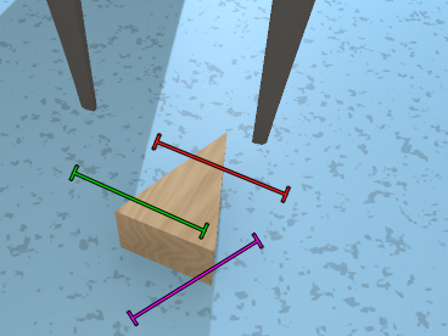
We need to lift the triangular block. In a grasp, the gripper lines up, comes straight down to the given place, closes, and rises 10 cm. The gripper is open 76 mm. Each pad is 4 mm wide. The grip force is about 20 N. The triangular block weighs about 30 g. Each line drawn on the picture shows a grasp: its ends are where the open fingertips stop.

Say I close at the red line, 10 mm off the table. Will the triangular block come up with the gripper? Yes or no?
Yes
